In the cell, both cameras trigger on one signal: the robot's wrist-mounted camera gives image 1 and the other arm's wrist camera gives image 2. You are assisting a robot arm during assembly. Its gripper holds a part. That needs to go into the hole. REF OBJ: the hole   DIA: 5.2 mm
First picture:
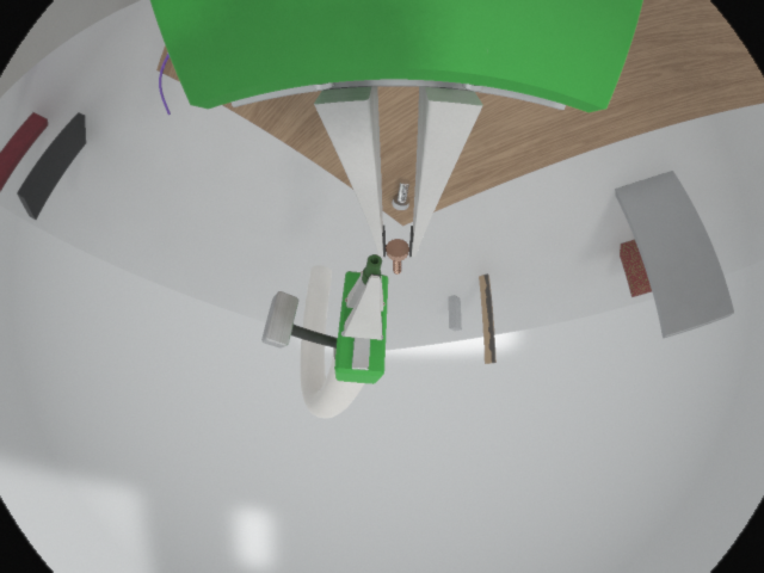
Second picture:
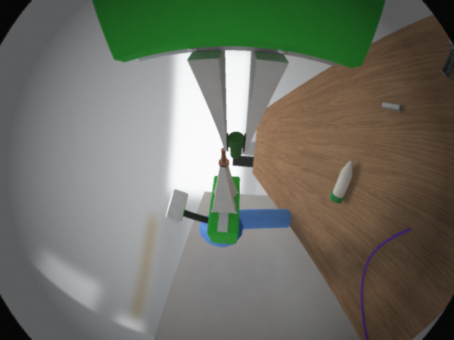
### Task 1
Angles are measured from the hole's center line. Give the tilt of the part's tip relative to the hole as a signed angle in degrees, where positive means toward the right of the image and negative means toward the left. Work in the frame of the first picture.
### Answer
+10°
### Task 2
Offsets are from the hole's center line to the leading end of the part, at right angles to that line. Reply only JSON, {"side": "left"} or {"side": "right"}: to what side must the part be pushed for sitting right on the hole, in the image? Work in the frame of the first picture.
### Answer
{"side": "left"}
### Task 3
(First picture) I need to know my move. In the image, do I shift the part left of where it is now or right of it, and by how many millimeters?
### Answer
Left of it, 14.5 mm
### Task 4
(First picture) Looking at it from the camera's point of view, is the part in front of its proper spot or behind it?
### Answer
front
